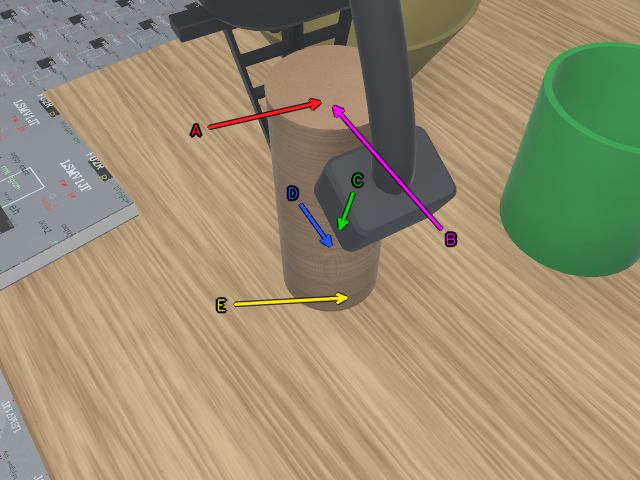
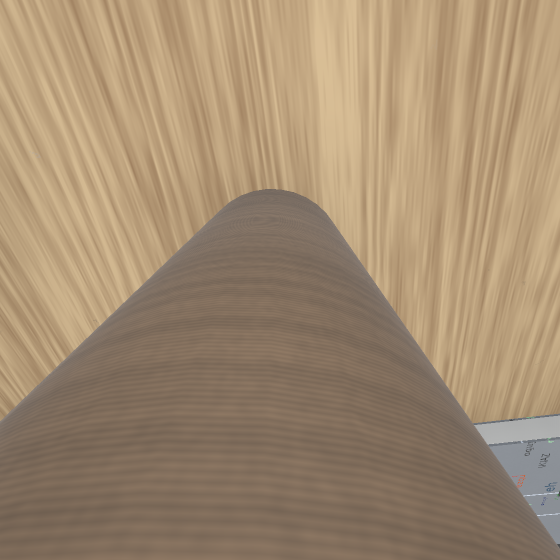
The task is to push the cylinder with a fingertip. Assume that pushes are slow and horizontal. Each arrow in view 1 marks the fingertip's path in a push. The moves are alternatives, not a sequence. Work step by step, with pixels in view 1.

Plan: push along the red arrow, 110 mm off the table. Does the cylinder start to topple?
Center of mass: (330, 194)
Path: (209, 127) to (319, 102)
The push is 110 mm up, and the edge of the base is 24 mm past the center of mass.
Tipping takes table friction over about 0.2, and most tables have more.
Answer: Yes

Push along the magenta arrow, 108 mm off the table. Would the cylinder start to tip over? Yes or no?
Center of mass: (330, 194)
Path: (440, 228) to (334, 107)
The push is 108 mm up, and the edge of the base is 24 mm past the center of mass.
Tipping takes table friction over about 0.2, and most tables have more.
Answer: Yes
